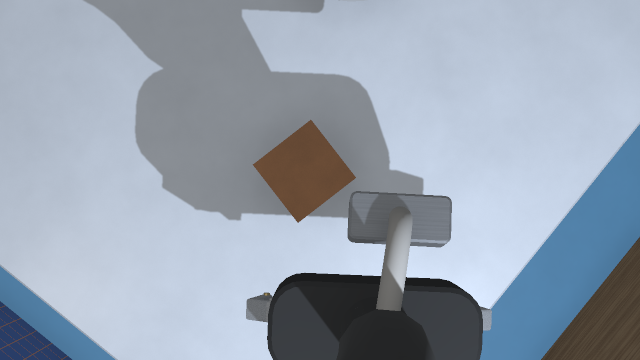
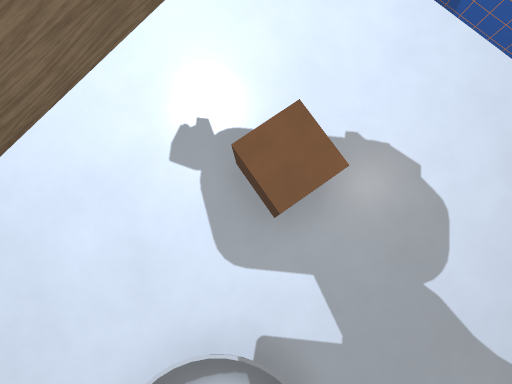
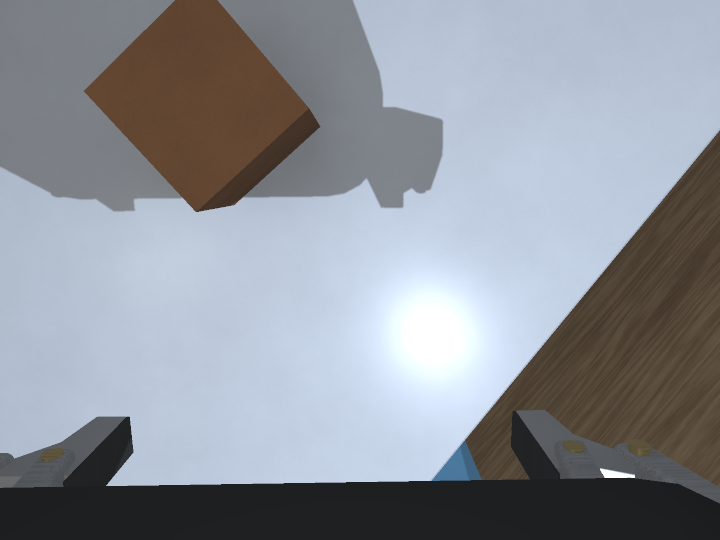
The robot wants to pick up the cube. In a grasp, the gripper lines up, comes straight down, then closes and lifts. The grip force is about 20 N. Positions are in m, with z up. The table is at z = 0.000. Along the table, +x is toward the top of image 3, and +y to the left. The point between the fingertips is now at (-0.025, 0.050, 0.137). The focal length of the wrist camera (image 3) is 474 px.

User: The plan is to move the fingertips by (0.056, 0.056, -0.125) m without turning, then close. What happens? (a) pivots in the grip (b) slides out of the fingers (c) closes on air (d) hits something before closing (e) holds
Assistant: b

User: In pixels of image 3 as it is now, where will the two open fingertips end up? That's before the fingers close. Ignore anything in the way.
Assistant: (126, 207) and (330, 204)

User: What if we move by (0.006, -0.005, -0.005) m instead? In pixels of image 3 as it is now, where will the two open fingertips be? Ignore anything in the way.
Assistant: (154, 404) and (524, 399)
